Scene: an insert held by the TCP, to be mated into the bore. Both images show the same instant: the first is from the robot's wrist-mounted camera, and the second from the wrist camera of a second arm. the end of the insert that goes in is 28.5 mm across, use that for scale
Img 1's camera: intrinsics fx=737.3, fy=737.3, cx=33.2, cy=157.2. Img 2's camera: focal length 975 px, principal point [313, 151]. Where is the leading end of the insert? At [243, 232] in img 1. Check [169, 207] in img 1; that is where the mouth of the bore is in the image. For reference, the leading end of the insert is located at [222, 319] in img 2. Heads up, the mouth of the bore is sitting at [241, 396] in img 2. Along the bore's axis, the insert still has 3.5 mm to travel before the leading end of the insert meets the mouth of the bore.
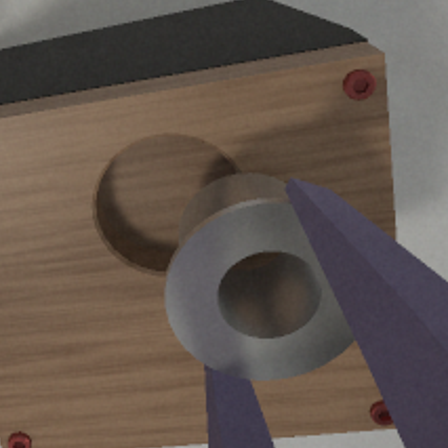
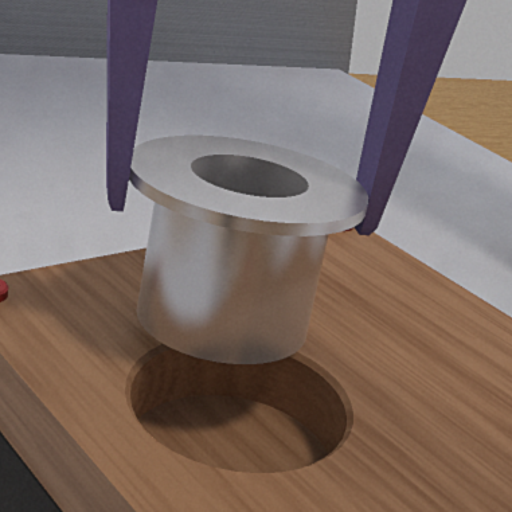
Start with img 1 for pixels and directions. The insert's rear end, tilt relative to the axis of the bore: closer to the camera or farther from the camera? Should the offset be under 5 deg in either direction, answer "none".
none
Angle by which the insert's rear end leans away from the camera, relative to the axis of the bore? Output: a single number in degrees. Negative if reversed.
3
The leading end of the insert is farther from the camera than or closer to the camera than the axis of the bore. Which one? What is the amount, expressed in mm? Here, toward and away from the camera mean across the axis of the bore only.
7.7 mm farther
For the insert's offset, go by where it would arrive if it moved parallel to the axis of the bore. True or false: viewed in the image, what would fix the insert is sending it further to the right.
False
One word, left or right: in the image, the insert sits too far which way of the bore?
right
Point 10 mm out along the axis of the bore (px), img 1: [171, 226]
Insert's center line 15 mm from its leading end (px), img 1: [257, 267]
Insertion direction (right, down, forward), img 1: [0.13, -0.33, 0.93]
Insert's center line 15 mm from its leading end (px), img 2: [238, 236]
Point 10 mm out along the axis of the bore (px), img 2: [252, 340]
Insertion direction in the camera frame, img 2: [-0.19, 0.92, 0.33]
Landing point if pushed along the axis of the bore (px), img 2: [219, 337]
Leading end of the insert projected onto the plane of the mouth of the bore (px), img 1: [241, 226]
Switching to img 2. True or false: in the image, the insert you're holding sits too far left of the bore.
True
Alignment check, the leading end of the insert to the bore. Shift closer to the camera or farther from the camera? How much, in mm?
15.6 mm closer
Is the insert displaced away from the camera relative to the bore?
Yes
